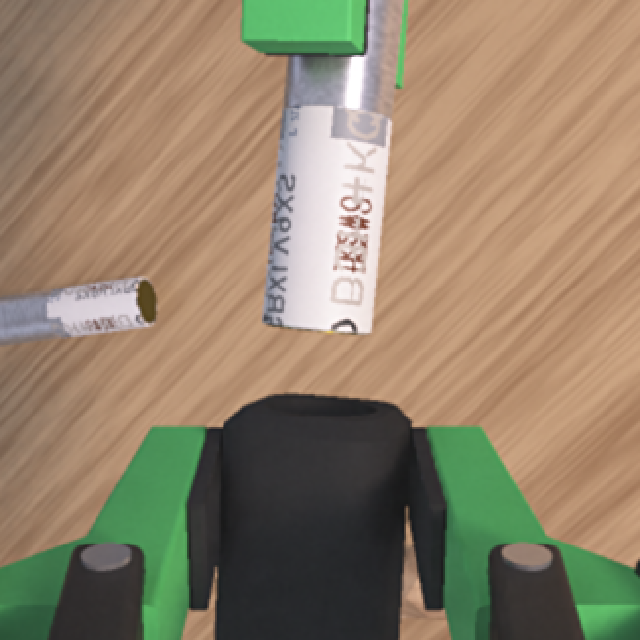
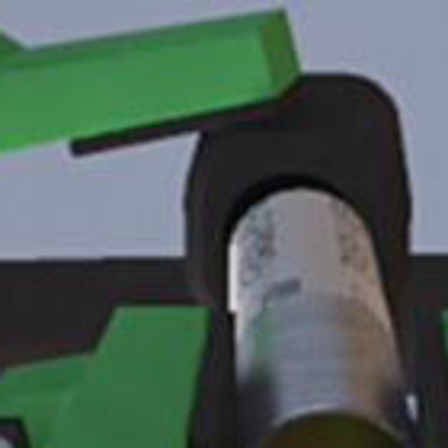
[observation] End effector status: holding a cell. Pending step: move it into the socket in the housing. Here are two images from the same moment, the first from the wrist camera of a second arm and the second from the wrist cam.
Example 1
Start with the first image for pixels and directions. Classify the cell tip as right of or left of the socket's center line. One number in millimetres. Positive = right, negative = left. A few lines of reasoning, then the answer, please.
Tip at x=316, y=330, socket at x=320, y=406
Gap along the axis ≈ 9.8 mm
Pushed straight in, it lands at x=312, y=404
Its miss has a component of 8.2 px left
Scale that way ≈ 7.68 px/mm
Offset = 8.2 / 7.68 = 1.1 mm
So: -1.1
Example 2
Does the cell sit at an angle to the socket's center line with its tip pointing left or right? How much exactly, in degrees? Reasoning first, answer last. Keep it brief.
Tip at x=316, y=330
30 mm back along its center line: x=338, y=99
If it were straight, that would be at x=328, y=96
The difference has a component of 10.2 px right
At about 7.77 px/mm, that's 10.2 / 7.77 = 1.3 mm
Its rear end leans asin(1.3 / 30) = 2° that way, so its tip points left
So: left, 2°
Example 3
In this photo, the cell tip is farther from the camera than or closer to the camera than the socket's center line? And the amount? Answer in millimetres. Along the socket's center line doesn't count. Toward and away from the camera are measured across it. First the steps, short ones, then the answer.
The first image: tip at x=316, y=330, socket at x=320, y=406
The second image: tip at x=300, y=256, socket at x=291, y=239
Let g be the gap along the axis, d the offset away from the first image's camera, and s the offset to the right in the first image
s ≈ -1.1 mm
In the first image it looks 9.9 mm out along the axis: 0.99 g + 0.15 d = 9.9
In the second image it looks 1.1 mm across the axis (right is positive): 0.95 d + 0.31 s = 1.1
Solving: g = 9.8 mm, d = 1.5 mm
So: farther, 1.5 mm
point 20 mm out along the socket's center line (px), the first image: x=328, y=251
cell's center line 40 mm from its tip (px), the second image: x=323, y=433
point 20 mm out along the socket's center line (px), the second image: x=286, y=304
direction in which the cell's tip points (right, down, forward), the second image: [-0.06, -0.31, 0.95]
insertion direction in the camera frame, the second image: [0.01, -0.28, 0.96]
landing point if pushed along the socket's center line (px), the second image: x=302, y=226
